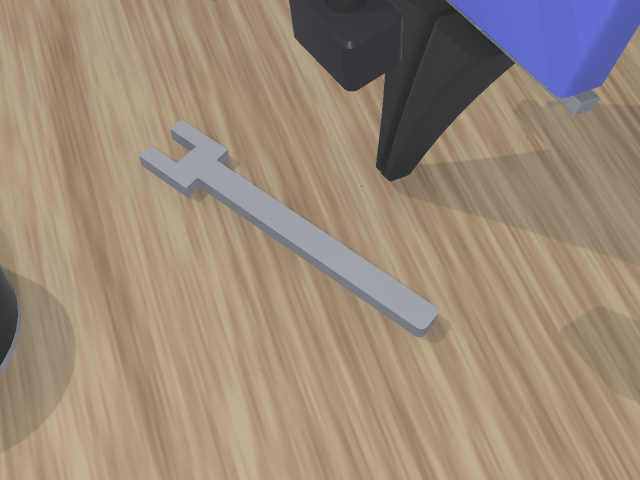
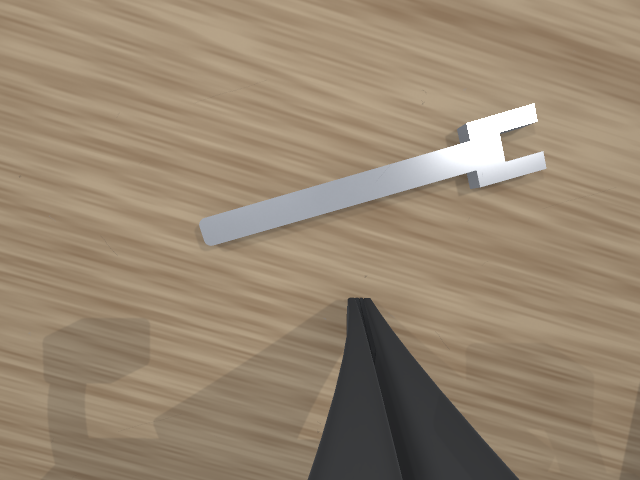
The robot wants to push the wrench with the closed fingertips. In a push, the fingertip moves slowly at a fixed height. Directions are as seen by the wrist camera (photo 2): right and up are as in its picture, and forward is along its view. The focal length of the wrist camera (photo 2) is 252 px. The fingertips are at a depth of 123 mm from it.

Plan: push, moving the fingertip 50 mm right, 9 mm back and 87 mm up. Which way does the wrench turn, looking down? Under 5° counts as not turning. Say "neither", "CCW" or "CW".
CCW

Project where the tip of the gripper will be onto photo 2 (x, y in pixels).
(470, 122)

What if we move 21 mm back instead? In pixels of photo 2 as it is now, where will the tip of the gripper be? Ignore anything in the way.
(365, 321)

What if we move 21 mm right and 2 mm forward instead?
(398, 306)
